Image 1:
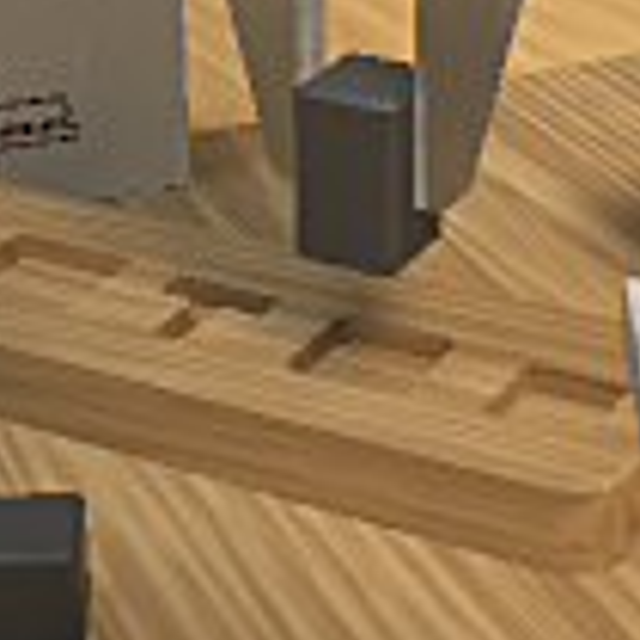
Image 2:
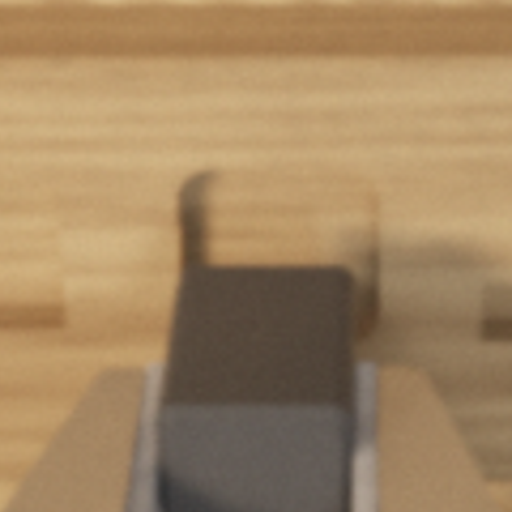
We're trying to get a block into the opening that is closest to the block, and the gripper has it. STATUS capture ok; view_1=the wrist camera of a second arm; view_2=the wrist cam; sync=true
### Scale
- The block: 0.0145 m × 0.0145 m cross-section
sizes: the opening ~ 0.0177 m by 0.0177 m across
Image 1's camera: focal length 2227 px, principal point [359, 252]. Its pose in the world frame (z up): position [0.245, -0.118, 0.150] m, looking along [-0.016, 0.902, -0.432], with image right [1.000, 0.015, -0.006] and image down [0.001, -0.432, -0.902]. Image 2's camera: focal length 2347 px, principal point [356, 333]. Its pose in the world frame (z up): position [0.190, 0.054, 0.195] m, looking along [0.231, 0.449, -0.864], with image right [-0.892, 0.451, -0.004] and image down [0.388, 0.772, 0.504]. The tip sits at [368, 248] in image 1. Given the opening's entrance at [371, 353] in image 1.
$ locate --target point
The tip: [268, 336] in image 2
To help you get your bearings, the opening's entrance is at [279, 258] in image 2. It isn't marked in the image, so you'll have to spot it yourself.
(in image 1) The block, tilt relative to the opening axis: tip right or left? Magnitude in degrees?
0°
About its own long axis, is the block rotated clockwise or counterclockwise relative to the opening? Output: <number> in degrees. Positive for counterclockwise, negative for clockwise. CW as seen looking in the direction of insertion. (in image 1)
0
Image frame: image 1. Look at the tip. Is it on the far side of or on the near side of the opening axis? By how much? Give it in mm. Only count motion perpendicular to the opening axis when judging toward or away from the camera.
Near side, 1 mm
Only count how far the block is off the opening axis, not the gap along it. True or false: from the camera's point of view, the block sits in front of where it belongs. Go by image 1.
True
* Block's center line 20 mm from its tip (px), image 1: [369, 101]
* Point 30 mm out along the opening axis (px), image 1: [370, 139]
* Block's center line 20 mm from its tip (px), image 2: [256, 470]
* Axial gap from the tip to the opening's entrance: 16 mm
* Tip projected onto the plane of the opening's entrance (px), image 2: [274, 246]
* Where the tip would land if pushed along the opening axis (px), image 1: [369, 358]
